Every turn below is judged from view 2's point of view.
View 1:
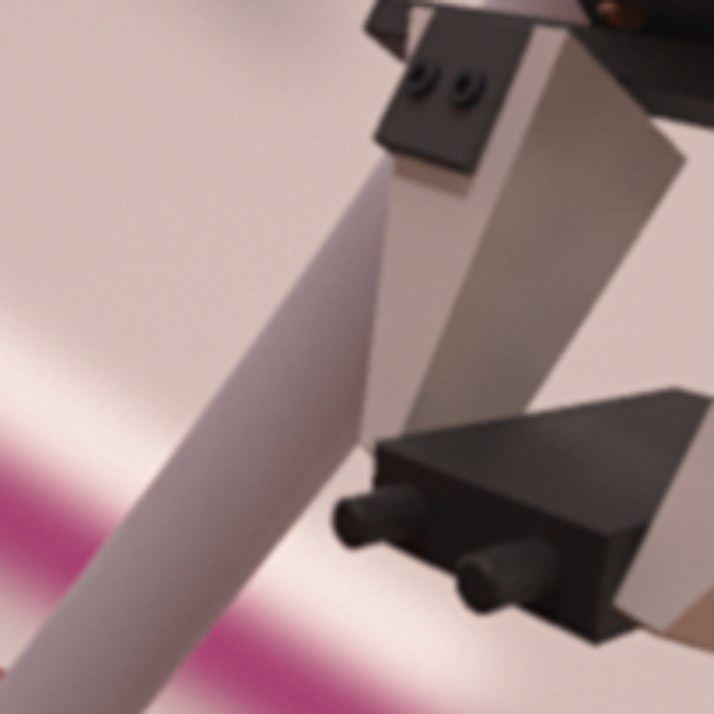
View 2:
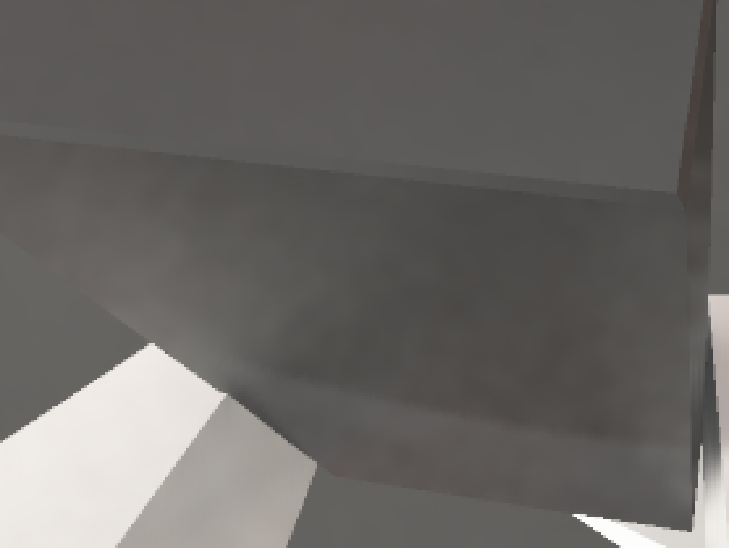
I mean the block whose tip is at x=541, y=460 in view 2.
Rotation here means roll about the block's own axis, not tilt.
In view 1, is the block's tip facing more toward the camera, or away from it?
Toward

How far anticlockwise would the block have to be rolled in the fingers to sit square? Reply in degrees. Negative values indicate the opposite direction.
7.2

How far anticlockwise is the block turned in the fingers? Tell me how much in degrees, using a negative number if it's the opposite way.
-7.2
